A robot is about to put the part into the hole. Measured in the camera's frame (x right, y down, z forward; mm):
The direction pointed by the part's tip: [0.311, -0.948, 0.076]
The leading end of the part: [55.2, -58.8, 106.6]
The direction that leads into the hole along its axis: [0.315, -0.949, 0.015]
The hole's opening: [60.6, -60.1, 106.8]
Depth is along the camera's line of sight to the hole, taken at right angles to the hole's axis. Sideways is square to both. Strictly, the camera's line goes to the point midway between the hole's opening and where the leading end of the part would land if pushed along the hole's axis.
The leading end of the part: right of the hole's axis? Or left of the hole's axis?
Left

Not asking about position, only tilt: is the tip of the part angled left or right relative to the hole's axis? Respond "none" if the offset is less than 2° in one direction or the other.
none

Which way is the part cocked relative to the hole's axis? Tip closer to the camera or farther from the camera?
Farther
